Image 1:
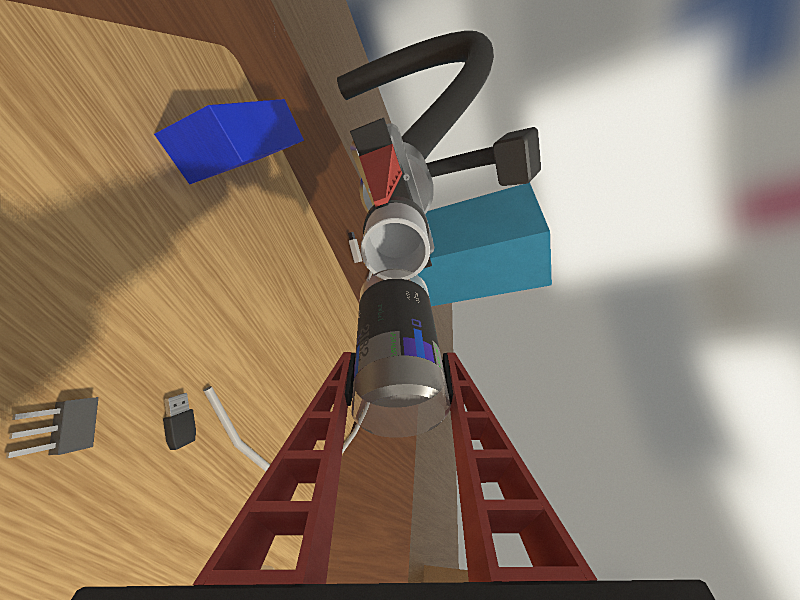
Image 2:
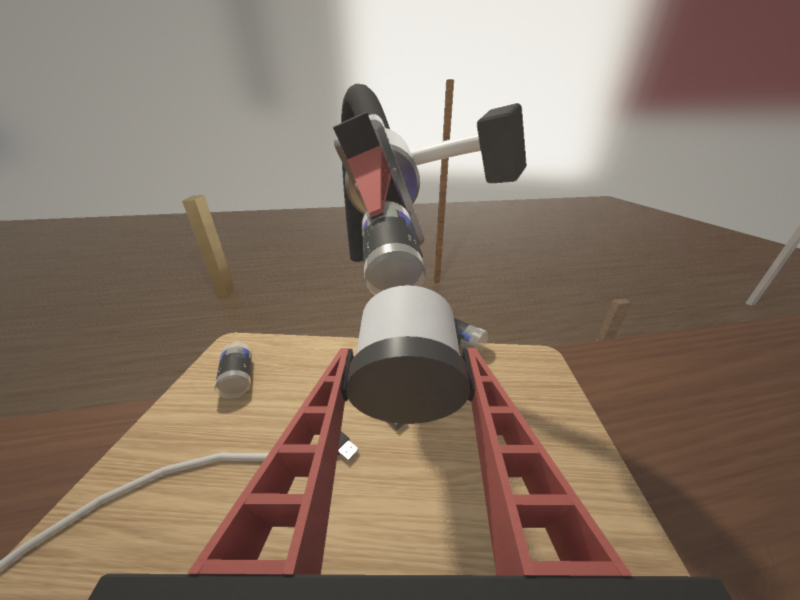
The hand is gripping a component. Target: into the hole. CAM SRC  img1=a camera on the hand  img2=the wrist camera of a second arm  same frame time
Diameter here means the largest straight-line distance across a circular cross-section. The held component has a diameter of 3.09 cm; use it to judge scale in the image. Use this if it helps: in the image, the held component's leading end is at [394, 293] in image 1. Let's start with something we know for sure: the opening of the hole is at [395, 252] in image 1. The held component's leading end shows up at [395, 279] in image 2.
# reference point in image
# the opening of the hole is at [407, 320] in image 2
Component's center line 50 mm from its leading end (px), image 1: [400, 390]
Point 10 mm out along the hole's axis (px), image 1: [395, 260]
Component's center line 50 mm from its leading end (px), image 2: [387, 230]
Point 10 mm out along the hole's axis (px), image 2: [407, 303]
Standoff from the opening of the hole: 30.4 mm
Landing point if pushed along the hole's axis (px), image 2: [393, 324]
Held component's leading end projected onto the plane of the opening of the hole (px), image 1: [395, 262]
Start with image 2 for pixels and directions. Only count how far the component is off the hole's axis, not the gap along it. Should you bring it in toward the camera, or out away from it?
In toward the camera
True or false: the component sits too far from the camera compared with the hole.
True
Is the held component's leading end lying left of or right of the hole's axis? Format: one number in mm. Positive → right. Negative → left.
-5.9
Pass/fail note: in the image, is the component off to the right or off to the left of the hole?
Off to the left
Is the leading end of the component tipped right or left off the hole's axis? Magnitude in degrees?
Right, 7°
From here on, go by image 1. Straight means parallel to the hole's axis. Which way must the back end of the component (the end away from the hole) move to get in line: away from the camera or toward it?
Toward it
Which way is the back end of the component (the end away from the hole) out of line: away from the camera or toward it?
Away from the camera
